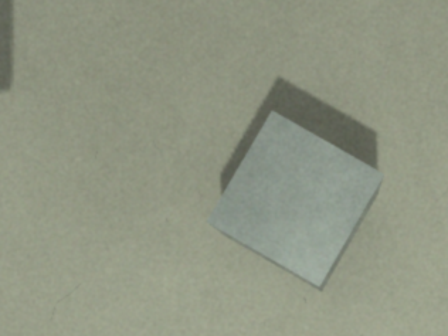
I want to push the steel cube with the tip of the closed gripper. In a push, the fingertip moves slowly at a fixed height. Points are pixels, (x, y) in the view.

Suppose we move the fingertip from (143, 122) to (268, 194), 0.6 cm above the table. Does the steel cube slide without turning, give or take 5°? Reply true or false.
true
